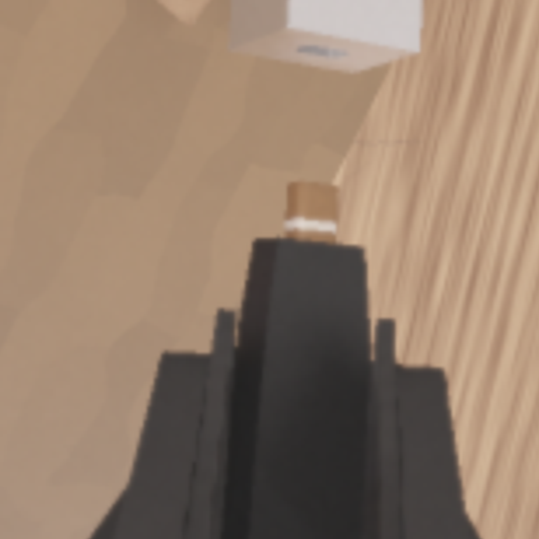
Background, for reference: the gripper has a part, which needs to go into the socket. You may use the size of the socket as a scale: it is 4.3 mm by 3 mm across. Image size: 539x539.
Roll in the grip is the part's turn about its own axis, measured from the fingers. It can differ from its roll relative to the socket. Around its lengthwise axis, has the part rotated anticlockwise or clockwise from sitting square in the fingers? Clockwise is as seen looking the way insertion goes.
Clockwise
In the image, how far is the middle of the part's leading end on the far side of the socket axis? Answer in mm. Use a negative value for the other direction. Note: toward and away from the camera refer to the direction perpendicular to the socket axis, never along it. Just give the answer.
0.1
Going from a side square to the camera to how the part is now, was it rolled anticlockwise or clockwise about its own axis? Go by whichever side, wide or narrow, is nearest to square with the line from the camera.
Clockwise
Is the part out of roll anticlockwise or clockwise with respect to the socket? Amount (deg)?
Hard to tell from this view: probably between 22° clockwise and 12° anticlockwise. I'd look again from closer, or from another side.
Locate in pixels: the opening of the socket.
[322, 51]
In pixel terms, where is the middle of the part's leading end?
[313, 184]
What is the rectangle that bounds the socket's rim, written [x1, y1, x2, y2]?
[295, 45, 349, 57]
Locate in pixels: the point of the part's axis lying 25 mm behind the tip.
[294, 504]
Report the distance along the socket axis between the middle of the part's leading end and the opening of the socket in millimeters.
11.1 mm
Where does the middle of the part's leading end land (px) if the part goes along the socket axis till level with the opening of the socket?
[321, 52]
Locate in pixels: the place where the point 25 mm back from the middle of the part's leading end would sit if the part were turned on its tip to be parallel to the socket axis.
[293, 504]
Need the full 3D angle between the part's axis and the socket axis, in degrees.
0°
